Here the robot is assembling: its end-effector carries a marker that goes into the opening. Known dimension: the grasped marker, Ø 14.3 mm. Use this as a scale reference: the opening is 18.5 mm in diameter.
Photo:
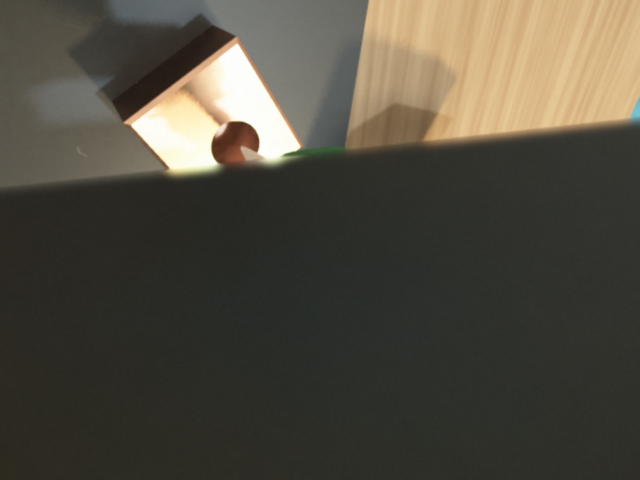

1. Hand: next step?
Shift the marker 2 mm left. Then slide it straight in.

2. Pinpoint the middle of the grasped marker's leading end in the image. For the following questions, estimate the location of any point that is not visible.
(242,148)

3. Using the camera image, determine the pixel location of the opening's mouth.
(236,145)

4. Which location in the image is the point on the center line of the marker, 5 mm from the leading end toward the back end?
(247,153)

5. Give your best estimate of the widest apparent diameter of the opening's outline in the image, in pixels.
52

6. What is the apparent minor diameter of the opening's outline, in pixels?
47

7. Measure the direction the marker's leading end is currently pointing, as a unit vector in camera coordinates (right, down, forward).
[-0.48, -0.49, 0.72]

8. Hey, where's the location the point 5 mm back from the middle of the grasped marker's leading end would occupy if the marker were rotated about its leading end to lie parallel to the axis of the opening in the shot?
(247,153)

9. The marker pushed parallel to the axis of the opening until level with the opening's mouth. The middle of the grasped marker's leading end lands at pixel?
(240,145)
